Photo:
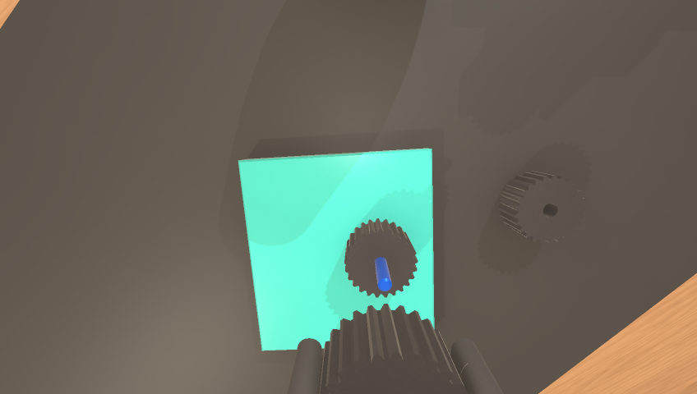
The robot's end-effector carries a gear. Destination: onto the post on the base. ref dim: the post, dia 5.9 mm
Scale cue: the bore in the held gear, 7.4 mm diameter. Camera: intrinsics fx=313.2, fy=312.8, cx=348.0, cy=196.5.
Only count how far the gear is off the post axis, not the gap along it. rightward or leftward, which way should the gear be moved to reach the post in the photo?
rightward
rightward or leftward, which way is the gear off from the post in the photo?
leftward
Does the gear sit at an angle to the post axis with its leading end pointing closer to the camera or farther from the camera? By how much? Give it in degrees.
closer, 1°
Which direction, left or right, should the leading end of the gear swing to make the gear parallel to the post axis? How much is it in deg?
right, 1°
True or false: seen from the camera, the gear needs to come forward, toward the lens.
True
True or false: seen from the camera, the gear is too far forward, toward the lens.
False
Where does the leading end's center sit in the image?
[384, 360]
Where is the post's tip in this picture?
[385, 285]
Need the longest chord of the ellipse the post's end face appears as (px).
10 px
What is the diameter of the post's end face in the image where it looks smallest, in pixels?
9 px
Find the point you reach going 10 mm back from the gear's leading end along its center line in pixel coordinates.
[388, 387]
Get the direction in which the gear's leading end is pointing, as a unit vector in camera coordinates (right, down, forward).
[0.00, -0.20, 0.98]
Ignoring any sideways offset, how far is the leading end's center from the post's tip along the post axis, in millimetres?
41.2 mm
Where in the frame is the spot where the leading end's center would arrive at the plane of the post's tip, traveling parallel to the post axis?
[375, 291]
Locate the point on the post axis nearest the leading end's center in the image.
[397, 352]
